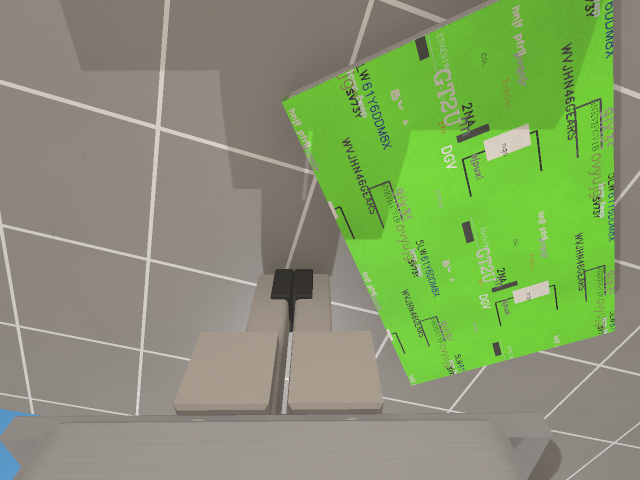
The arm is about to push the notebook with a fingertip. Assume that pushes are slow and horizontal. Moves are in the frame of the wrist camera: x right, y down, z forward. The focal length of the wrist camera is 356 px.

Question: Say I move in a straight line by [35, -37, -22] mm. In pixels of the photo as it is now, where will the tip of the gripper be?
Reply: [391, 185]

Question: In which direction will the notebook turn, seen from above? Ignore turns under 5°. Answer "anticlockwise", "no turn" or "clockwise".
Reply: clockwise
